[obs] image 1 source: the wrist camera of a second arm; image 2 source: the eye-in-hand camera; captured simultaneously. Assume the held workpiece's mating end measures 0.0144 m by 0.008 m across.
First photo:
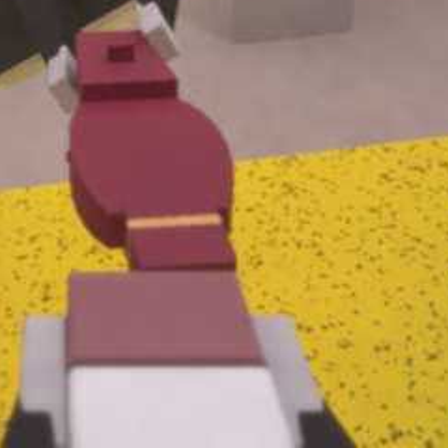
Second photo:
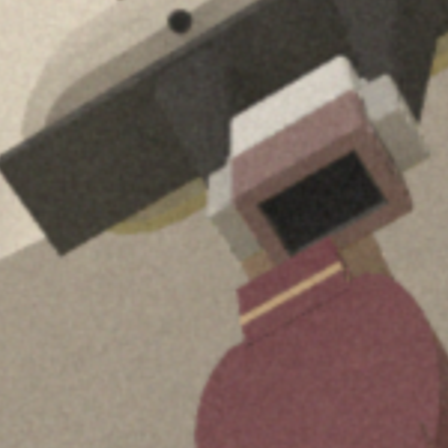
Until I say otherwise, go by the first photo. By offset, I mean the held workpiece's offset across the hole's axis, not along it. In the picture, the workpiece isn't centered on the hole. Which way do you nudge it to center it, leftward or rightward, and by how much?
Leftward, 6 mm
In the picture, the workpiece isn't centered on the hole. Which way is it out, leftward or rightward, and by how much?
Rightward, 6 mm
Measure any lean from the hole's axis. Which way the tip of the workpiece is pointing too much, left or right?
It points too much to the right.
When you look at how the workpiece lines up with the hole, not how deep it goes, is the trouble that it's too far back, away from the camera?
Yes
